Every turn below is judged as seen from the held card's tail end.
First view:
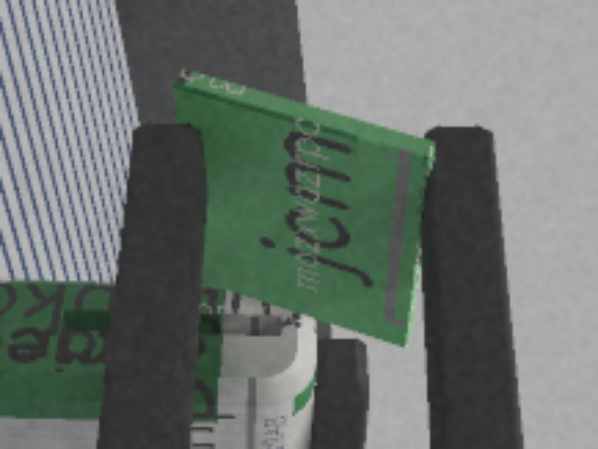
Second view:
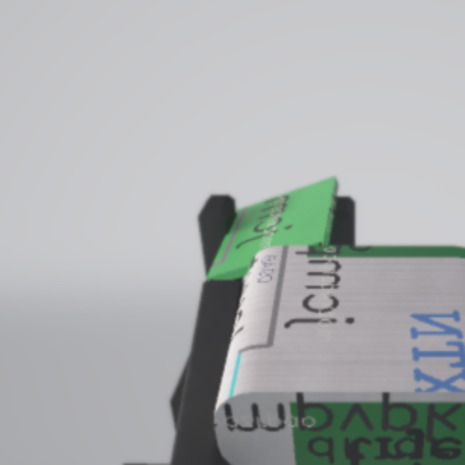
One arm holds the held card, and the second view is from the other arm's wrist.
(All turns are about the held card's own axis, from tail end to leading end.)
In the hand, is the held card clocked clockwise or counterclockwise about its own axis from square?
Clockwise
